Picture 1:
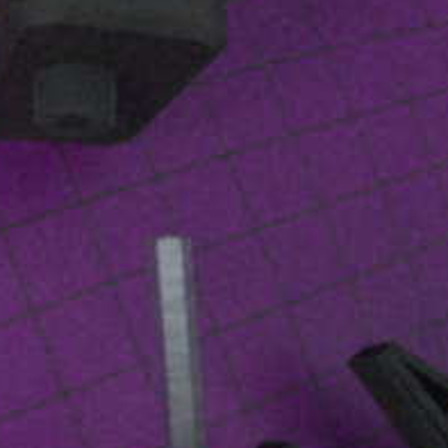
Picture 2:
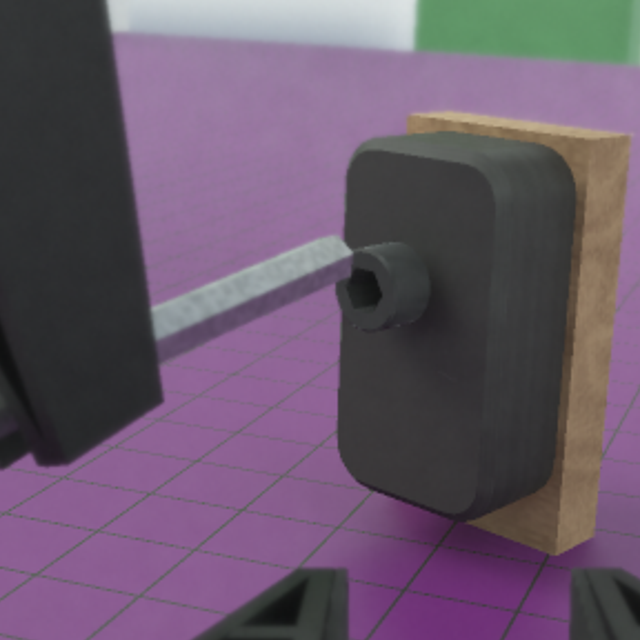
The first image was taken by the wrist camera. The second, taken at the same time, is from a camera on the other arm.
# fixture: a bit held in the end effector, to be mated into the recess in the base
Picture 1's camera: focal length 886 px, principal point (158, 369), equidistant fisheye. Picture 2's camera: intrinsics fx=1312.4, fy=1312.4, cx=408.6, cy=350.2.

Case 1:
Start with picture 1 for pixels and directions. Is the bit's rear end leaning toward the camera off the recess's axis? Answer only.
No
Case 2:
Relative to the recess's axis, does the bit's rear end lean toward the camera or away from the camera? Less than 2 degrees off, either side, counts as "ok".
Away
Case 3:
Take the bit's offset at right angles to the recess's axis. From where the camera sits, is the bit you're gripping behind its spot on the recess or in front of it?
In front
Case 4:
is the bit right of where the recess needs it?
yes
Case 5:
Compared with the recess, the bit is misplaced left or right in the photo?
Right
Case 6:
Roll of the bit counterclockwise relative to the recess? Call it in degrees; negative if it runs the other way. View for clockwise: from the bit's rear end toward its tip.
18
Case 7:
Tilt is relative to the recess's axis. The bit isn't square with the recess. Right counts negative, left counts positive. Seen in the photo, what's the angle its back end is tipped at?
-5°
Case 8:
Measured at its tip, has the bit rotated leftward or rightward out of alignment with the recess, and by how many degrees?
Leftward, 5°
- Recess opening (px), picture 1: (74, 124)
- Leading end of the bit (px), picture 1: (168, 236)
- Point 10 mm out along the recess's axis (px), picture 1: (72, 198)
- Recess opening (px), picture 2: (363, 290)
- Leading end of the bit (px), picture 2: (336, 256)
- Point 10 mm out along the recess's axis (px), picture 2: (307, 303)
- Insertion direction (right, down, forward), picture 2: [0.65, -0.18, 0.74]
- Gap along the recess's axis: 15.9 mm
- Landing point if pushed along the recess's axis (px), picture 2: (429, 239)
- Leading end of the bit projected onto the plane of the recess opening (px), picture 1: (167, 111)
